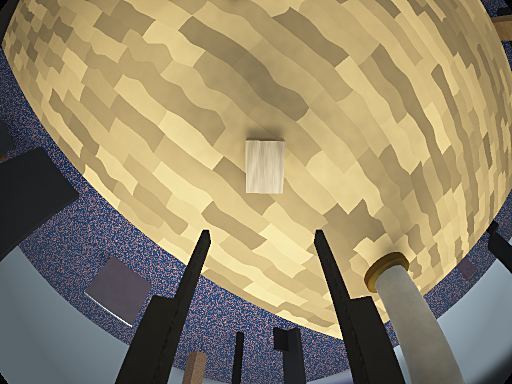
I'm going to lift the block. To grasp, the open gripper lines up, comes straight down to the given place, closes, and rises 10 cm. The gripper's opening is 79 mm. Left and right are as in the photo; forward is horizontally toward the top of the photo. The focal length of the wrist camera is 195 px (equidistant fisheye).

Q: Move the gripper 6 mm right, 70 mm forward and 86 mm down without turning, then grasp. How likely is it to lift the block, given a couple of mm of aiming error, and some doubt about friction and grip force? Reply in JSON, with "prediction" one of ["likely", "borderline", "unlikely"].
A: {"prediction": "unlikely"}

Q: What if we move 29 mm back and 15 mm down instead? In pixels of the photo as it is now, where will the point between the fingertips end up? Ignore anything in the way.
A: (261, 252)

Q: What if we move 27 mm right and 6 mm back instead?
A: (297, 243)

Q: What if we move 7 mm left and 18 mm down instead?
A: (253, 224)

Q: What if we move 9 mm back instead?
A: (262, 247)
